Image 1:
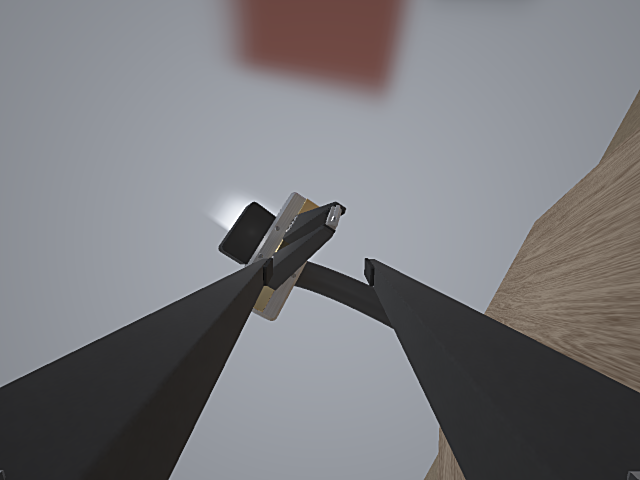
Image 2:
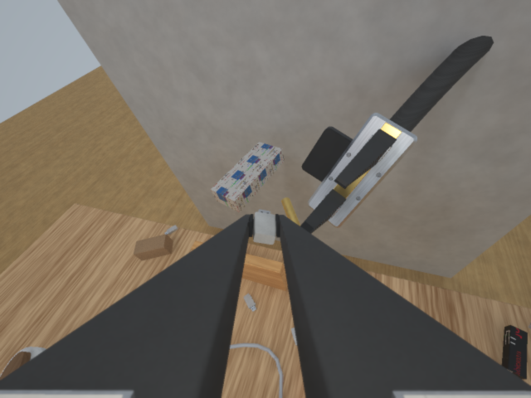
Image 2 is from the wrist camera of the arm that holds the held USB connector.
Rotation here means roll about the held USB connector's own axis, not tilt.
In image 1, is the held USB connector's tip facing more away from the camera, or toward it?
toward
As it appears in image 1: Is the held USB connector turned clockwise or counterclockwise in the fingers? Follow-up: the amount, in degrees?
counterclockwise, 11 degrees
